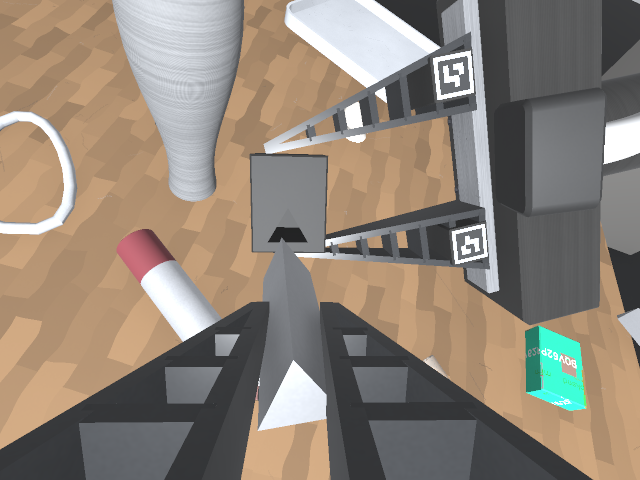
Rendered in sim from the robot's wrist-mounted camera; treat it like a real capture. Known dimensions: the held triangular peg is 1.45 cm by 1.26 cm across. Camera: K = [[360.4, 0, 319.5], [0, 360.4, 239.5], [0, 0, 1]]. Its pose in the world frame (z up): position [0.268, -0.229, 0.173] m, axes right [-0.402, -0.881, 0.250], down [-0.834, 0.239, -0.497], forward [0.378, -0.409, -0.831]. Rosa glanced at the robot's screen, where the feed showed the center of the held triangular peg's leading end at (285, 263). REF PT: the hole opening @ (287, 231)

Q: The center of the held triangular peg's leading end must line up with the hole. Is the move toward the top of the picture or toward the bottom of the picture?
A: Up
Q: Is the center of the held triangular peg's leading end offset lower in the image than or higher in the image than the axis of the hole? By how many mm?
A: Lower, 4.0 mm
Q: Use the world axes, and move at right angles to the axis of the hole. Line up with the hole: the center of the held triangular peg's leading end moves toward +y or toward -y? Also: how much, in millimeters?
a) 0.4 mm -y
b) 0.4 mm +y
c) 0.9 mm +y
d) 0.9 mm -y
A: d
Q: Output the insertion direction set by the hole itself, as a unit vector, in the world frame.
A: [0.60, -0.39, -0.70]
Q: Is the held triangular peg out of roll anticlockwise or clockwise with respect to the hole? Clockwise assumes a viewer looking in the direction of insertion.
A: Anticlockwise
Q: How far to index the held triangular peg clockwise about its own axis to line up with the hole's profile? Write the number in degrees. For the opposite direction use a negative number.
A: 7.2
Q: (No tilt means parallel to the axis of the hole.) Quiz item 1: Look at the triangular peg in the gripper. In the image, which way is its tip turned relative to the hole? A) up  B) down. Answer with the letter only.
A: A
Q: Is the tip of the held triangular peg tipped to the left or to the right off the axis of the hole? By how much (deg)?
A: Left, 3.6°
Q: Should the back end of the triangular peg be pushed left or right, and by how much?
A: Left, 3.6°
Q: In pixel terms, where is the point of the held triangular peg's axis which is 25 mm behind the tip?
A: (289, 304)
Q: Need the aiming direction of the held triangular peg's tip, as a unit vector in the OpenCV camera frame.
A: [-0.13, -0.33, 0.93]
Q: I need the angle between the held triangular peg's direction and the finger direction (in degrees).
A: 9.4°
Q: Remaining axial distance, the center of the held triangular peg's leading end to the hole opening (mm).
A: Can't tell exactly when looking along the axis: roughly 24 to 38 mm. A look from the side would help.
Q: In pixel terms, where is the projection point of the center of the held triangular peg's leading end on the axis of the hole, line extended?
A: (286, 250)
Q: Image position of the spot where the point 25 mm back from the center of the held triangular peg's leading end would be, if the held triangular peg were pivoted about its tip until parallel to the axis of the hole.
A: (282, 295)
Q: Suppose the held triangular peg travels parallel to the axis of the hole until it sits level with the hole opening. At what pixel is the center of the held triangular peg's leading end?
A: (287, 241)
